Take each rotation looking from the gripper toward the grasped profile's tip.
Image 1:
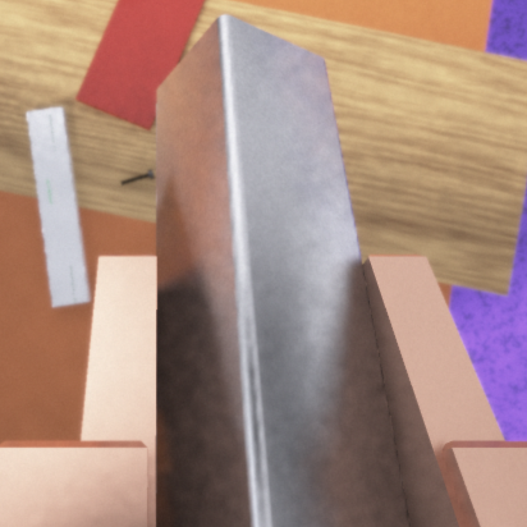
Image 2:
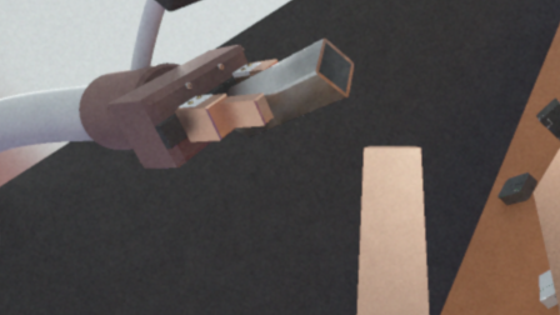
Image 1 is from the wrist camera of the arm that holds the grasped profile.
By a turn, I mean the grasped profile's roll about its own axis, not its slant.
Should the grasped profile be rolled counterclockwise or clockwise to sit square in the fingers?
counterclockwise

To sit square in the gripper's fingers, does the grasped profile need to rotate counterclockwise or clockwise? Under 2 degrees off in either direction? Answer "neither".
counterclockwise
